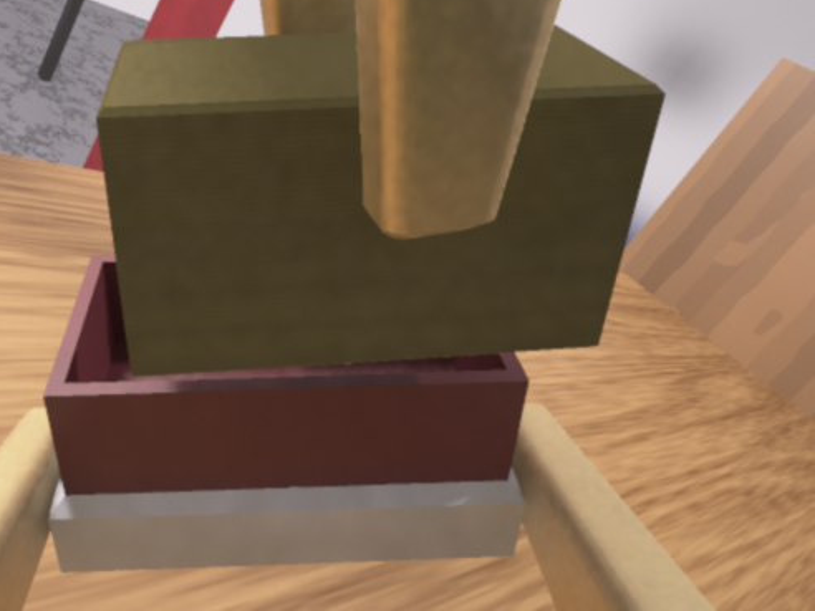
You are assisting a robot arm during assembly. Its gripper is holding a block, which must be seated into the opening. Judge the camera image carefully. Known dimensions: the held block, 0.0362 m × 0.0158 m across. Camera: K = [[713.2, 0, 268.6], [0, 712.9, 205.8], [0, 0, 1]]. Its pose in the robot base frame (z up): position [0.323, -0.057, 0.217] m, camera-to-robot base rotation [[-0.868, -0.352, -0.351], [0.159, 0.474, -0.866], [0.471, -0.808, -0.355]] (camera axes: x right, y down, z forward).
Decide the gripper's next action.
Turn the block 3 degrees clockwise, as seen from its tail end. Move the block 6.5 mm left and 8.9 mm away from the camera. Then guide it straight in.

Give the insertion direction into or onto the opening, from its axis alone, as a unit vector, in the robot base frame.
[-0.49, 0.00, -0.87]

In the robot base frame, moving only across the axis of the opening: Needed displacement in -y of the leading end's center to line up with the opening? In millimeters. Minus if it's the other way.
10.1

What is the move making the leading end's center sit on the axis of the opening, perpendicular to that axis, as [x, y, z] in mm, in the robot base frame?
[3.8, -10.1, -2.1]

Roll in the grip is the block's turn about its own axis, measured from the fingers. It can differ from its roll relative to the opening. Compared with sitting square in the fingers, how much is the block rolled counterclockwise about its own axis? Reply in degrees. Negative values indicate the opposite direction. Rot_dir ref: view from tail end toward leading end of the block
-10
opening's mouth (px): (281, 309)
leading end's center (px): (351, 304)
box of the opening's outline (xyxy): [63, 252, 507, 383]
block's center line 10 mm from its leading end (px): (356, 203)
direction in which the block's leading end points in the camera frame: [0.01, 0.88, 0.48]
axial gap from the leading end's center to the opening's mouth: 7.5 mm
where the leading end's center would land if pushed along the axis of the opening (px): (347, 370)
